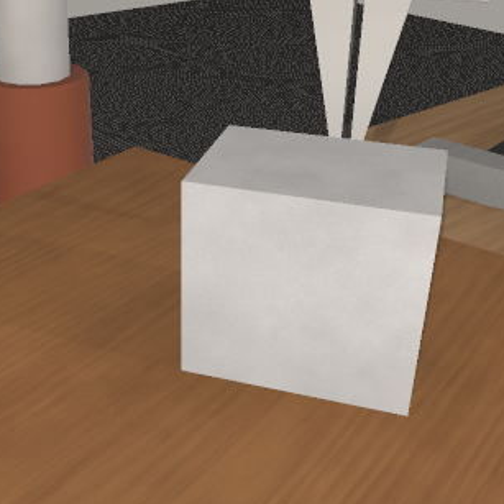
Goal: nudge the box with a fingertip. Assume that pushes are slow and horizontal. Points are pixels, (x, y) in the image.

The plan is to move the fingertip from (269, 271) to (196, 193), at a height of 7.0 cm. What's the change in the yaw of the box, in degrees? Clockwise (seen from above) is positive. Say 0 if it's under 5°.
23
